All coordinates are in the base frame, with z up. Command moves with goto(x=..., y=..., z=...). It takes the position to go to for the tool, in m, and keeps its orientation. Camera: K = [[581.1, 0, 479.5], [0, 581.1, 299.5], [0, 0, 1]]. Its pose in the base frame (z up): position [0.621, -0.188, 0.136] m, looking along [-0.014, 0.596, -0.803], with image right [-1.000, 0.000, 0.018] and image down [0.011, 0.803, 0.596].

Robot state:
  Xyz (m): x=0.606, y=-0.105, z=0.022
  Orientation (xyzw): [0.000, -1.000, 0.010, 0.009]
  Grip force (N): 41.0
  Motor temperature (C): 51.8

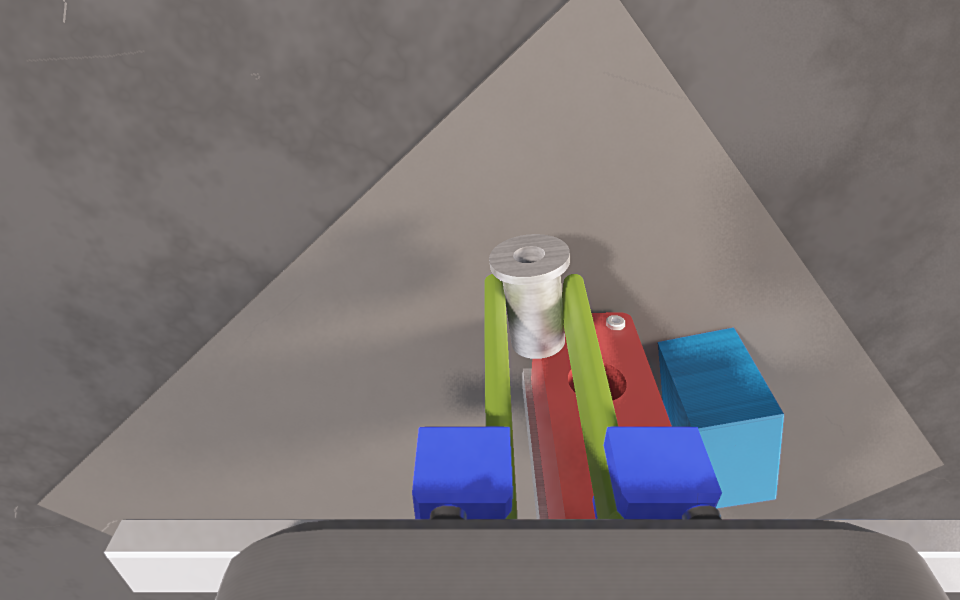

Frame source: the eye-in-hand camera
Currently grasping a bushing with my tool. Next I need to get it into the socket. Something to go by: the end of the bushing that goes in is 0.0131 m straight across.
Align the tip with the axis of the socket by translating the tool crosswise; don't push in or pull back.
goto(x=0.590, y=-0.105, z=0.024)
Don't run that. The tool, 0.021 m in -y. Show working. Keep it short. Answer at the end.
Now at x=0.606, y=-0.105, z=0.022
Move by x=0.000, y=-0.021, z=0.000
x: 0.606 + 0.000 = 0.606
y: -0.105 - 0.021 = -0.126
z: 0.022 + 0.000 = 0.022
=> goto(x=0.606, y=-0.126, z=0.022)
